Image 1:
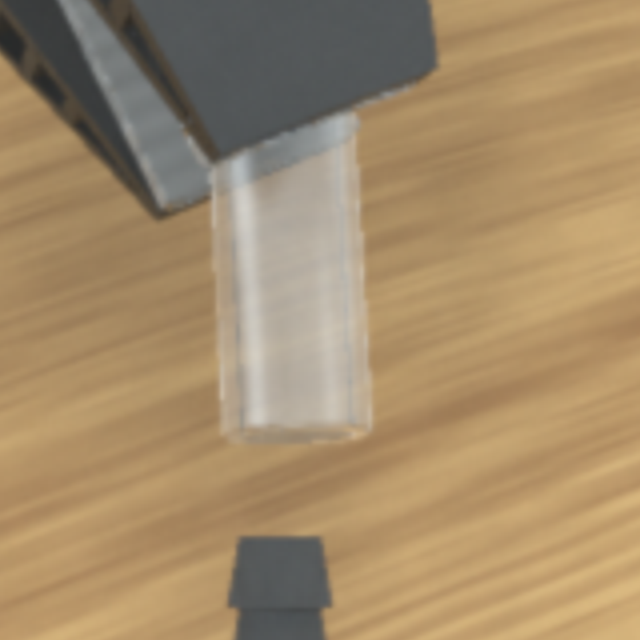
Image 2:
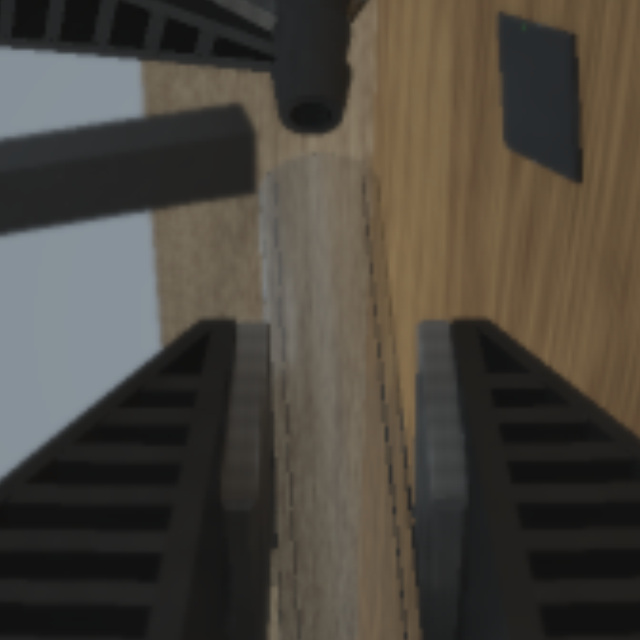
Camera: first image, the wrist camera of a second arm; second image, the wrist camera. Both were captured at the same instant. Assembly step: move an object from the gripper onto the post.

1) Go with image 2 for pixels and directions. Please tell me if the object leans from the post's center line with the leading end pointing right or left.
Left

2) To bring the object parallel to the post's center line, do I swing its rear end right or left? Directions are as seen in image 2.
Left

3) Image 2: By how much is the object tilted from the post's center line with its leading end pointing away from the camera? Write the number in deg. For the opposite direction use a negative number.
2

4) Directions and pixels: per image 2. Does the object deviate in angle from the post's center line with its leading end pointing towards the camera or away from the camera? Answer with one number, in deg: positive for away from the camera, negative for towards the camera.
2

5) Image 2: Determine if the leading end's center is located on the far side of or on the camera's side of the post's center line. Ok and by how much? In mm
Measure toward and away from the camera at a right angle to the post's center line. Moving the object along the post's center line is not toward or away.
1 mm to the far side
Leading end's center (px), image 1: (297, 437)
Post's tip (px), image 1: (279, 536)
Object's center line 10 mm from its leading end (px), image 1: (289, 284)
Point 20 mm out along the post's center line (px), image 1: (279, 224)
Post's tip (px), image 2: (311, 115)
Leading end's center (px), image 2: (319, 188)
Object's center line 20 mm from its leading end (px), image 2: (335, 409)
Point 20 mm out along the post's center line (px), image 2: (308, 328)
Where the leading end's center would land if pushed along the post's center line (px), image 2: (320, 126)
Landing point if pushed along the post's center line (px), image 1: (297, 536)
